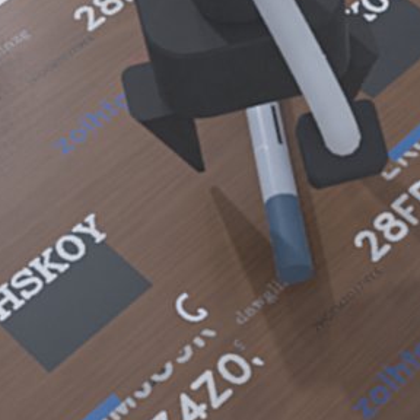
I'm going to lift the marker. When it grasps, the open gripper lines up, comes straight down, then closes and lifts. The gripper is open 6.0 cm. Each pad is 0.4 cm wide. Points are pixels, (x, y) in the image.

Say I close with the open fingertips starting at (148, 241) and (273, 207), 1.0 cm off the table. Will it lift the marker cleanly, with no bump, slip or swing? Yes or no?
No
